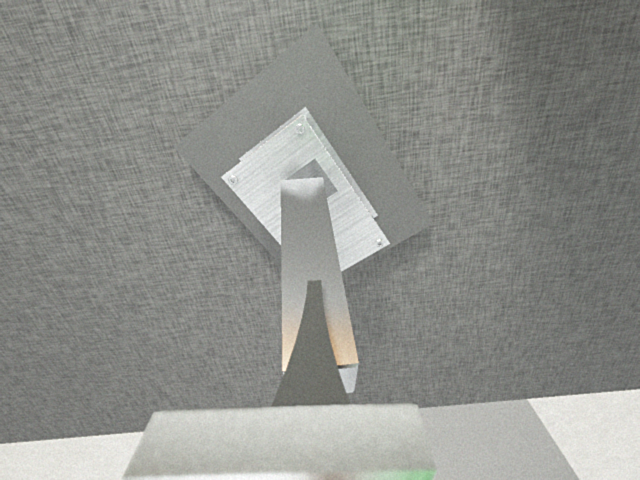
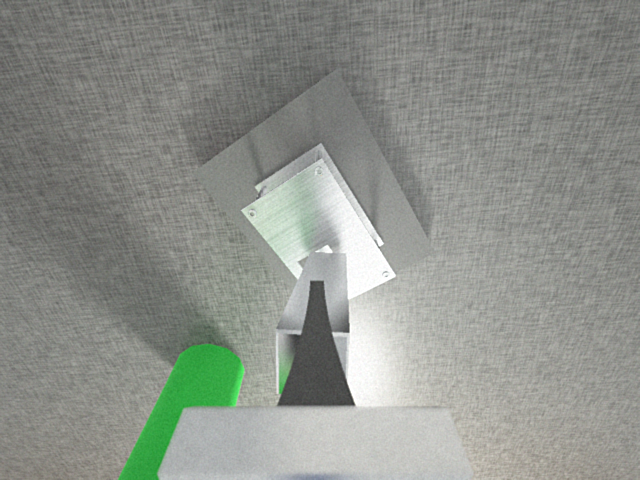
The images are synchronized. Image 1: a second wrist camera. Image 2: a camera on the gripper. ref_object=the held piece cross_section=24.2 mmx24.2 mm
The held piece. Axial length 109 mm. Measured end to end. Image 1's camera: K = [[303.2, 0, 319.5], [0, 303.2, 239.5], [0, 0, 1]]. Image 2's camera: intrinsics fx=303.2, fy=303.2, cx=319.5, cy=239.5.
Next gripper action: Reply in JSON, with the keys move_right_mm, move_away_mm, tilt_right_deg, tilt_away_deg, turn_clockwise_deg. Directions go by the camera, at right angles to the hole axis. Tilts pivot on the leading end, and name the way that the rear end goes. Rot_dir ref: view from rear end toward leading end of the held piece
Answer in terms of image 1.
{"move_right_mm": 3.9, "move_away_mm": -3.2, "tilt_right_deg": -7, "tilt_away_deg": -16, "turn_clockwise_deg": -33}
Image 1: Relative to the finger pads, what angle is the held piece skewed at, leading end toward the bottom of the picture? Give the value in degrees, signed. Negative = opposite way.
-17
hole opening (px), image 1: [310, 187]
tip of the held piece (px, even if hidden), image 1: [302, 195]
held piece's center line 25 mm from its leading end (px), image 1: [305, 222]
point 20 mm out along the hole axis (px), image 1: [309, 198]
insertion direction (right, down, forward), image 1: [-0.01, -0.47, 0.88]
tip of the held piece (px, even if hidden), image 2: [328, 269]
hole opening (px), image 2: [321, 266]
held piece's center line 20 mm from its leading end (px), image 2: [326, 278]
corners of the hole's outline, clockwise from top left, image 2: [296, 261], [327, 244], [346, 270], [316, 286]
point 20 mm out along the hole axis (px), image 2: [321, 283]
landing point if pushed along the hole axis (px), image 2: [327, 263]
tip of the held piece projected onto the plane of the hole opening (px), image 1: [303, 191]
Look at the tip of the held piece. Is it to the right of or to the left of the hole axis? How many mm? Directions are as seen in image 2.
4 mm right
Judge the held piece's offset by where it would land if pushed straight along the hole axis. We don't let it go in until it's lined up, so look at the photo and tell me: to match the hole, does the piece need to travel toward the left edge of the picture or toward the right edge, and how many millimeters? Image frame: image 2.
Toward the left edge, 4 mm
